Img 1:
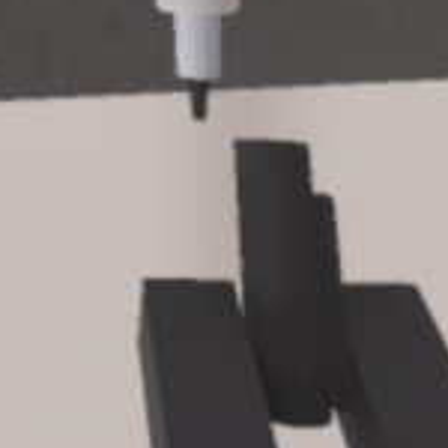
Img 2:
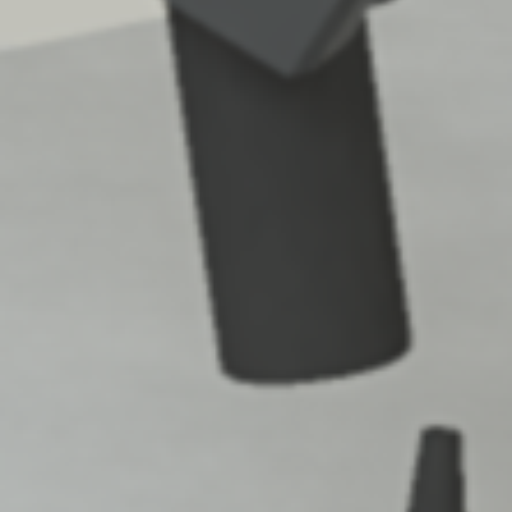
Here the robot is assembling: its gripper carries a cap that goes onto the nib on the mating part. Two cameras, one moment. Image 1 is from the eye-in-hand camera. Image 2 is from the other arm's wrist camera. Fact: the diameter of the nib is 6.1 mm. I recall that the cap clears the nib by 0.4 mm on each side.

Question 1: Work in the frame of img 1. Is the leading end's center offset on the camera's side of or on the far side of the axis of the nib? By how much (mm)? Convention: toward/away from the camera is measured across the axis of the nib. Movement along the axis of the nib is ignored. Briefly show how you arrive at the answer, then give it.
Img 1: leading end at (270, 140), nib at (199, 119)
Img 2: leading end at (317, 362), nib at (441, 430)
Let g be the gap along the axis, d the offset away from img 1's camera, and s the offset to the right in img 1
s ≈ 8.9 mm
In img 1 it looks 1.9 mm out along the axis: 0.98 g - 0.19 d + 0.01 s = 1.9
In img 2 it looks -5.9 mm across the axis (right is positive): 0.99 d - 0.12 s = -5.9
Solving: g = 0.9 mm, d = -4.9 mm
=> Camera's side, 4.9 mm
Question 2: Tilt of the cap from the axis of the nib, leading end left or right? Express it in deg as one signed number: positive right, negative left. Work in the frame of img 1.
-2
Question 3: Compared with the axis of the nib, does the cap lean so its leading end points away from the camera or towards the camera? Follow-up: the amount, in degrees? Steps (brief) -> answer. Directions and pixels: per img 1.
Leading end at (270, 140)
20 mm back along its center line: (284, 328)
If it were straight, that would be at (277, 316)
The difference has a component of 13.8 px towards the camera
At about 3.9 px/mm, that's 13.8 / 3.9 = 3.5 mm
Its back end leans asin(3.5 / 20) = 10° that way, so its leading end points away from the camera
=> Away, 10°
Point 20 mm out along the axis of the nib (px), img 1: (203, 282)
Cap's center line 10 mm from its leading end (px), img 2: (287, 159)
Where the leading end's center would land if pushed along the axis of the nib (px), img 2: (316, 381)
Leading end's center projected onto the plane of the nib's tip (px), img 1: (270, 133)
